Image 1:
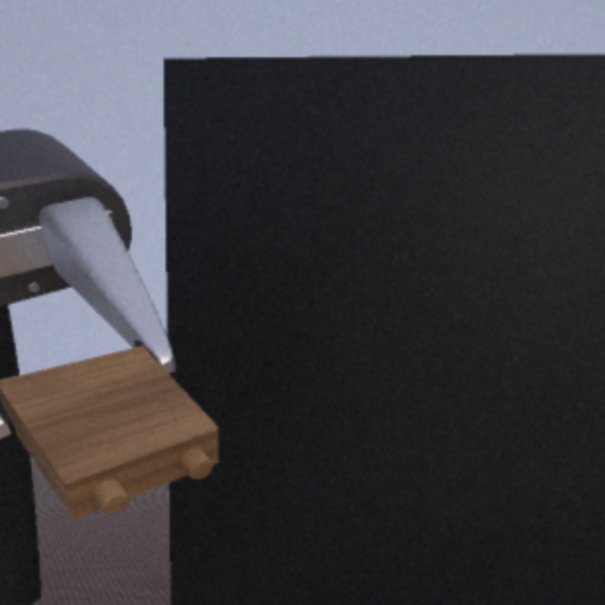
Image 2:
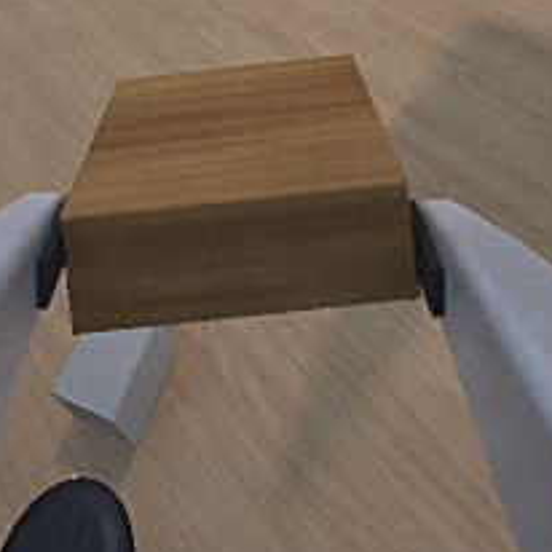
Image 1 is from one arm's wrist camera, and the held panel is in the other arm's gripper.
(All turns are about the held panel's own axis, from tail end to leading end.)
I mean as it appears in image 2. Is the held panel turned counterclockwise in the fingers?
Yes
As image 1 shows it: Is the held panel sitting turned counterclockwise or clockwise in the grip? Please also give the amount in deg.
7° clockwise
